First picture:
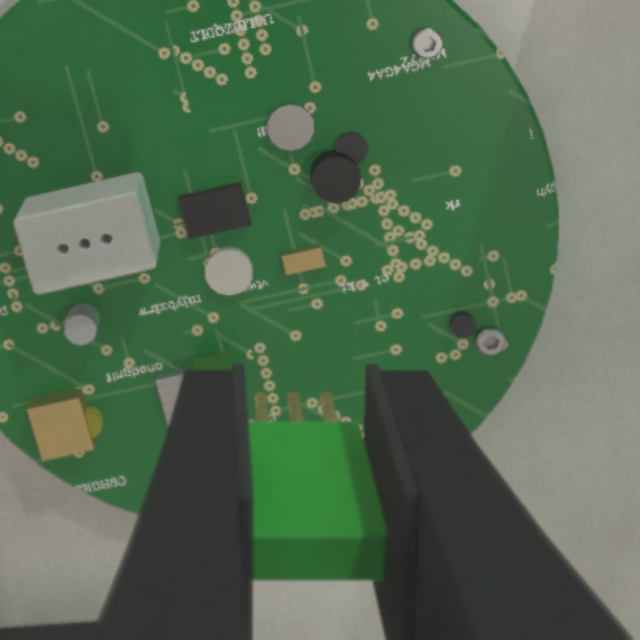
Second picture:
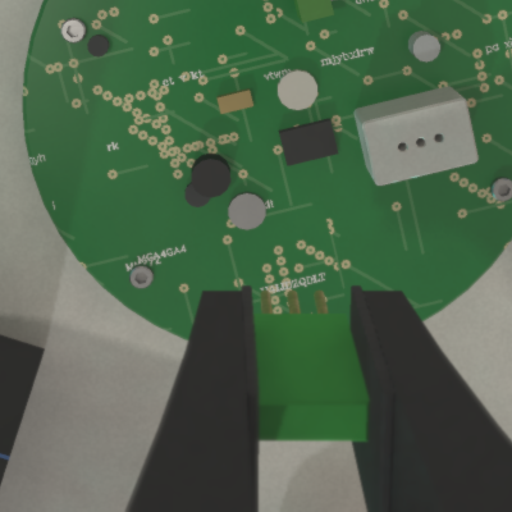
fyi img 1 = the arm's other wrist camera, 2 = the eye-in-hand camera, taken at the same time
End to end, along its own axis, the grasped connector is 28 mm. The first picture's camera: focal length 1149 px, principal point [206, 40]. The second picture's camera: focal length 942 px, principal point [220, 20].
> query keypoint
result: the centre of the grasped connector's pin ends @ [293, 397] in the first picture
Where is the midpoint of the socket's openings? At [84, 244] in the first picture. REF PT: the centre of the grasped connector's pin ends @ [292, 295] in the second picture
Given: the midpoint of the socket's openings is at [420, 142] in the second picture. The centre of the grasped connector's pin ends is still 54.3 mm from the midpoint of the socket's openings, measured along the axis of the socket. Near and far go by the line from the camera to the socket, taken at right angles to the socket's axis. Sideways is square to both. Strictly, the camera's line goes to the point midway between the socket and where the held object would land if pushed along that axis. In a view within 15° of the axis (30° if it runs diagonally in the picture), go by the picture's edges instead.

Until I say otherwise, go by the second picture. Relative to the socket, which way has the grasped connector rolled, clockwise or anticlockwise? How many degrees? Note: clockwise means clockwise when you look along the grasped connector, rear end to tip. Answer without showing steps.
14° clockwise

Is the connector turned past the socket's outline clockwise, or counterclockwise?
clockwise

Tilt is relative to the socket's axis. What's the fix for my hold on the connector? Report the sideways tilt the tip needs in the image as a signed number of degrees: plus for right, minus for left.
-2°

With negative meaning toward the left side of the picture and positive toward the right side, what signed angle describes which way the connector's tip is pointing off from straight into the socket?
+2°

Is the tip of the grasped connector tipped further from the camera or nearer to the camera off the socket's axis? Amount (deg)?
1° nearer

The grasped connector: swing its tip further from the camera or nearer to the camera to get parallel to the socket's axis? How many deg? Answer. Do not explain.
1° further
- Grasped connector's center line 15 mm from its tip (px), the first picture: [305, 474]
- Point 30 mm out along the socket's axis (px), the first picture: [56, 331]
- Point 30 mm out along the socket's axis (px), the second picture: [465, 197]
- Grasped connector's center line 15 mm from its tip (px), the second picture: [302, 355]
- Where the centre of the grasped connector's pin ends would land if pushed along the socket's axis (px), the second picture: [264, 166]
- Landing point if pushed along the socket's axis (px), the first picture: [274, 218]

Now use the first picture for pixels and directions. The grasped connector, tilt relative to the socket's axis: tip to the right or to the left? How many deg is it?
1° left

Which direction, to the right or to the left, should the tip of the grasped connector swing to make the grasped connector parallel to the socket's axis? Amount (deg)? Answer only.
1° right
